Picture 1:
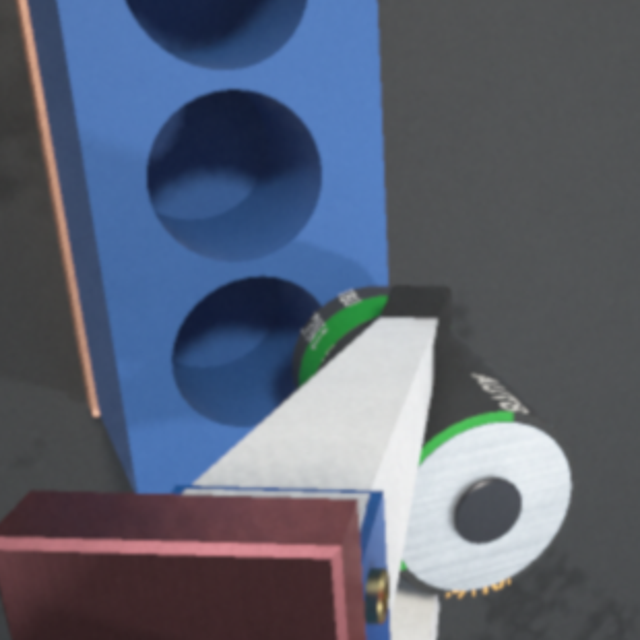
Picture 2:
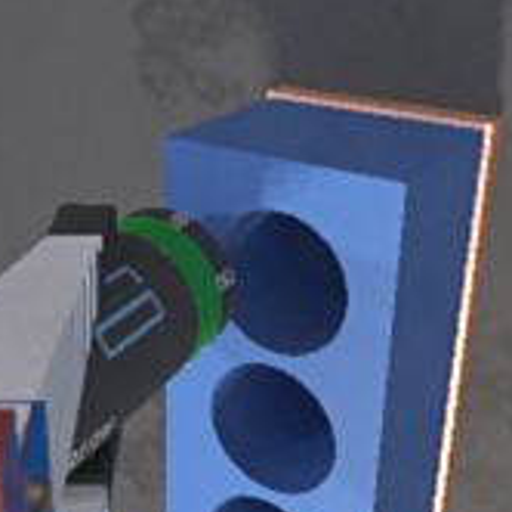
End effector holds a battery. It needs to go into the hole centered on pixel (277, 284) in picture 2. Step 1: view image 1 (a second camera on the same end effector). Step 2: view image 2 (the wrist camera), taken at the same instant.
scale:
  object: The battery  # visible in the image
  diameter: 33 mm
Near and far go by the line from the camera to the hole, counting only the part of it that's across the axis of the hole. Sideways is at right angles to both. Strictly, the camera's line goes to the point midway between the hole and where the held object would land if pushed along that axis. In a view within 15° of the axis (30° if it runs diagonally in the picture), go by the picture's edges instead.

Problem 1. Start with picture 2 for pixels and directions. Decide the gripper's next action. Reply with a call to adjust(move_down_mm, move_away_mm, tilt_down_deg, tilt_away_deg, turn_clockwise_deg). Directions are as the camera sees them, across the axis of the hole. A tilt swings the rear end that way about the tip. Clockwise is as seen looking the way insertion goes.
adjust(13.6, -14.7, -4, 5, 0)
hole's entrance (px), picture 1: [256, 353]
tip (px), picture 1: [370, 359]
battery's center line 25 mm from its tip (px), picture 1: [410, 410]
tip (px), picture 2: [167, 279]
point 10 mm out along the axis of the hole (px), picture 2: [253, 300]
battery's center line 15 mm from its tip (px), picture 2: [131, 306]
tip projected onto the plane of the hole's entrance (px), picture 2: [201, 260]
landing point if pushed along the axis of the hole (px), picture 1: [346, 338]
